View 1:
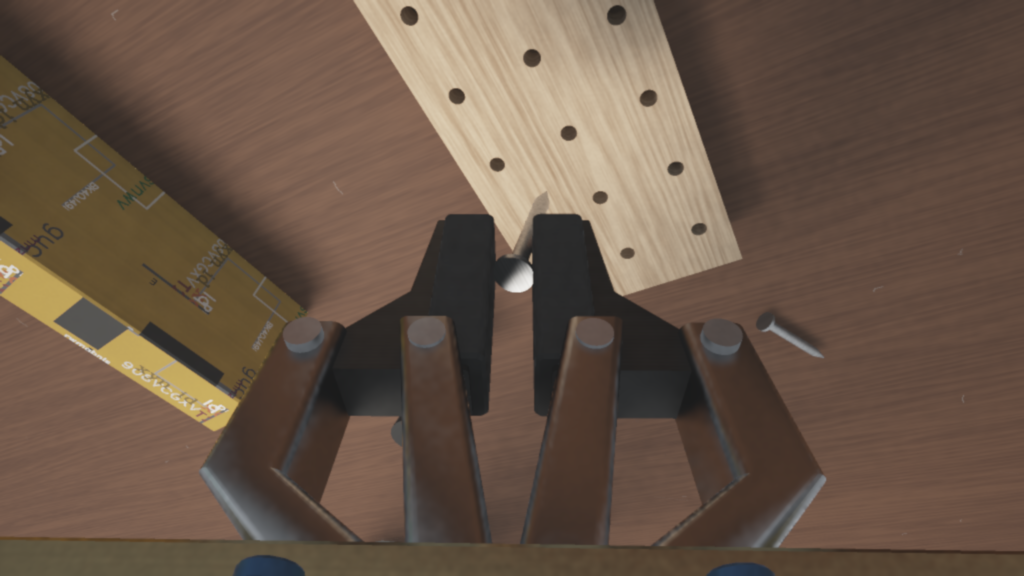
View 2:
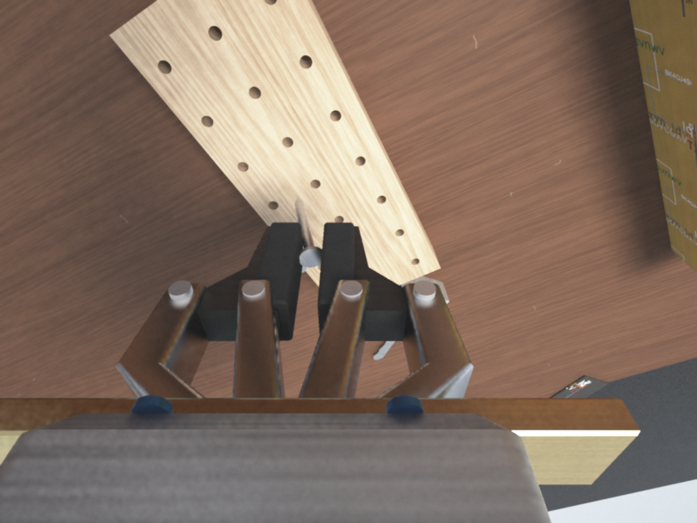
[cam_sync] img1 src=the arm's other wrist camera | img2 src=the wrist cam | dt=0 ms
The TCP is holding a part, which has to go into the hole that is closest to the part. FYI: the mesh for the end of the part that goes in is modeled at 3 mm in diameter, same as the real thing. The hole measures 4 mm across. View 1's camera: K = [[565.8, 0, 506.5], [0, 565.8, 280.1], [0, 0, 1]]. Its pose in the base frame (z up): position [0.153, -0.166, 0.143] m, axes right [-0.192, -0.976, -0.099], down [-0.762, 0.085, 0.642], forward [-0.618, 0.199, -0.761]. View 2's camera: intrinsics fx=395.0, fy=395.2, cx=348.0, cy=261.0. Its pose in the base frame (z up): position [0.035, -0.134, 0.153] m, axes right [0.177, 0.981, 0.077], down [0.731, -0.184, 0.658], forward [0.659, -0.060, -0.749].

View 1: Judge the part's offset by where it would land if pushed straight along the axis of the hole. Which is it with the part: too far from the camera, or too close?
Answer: Too close to the camera, 2.8 mm.

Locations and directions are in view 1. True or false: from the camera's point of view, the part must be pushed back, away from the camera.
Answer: True

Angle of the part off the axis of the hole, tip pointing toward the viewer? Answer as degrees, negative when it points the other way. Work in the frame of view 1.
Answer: -3

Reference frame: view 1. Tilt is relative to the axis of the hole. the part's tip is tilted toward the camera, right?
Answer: no

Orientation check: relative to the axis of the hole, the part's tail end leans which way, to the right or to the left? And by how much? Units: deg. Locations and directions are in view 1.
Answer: 8° left

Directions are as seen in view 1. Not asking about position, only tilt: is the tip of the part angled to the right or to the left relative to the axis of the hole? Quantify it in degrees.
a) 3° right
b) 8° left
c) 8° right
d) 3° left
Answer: c
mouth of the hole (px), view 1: [568, 133]
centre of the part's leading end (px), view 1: [546, 191]
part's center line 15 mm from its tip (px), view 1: [530, 232]
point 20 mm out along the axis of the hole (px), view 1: [567, 175]
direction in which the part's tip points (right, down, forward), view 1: [0.24, -0.58, 0.78]
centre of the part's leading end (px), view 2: [297, 196]
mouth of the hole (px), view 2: [287, 142]
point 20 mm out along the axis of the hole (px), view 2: [285, 169]
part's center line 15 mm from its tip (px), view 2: [304, 226]
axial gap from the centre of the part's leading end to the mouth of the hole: 31.9 mm
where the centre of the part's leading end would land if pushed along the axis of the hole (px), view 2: [299, 149]
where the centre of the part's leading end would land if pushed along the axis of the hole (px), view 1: [552, 121]
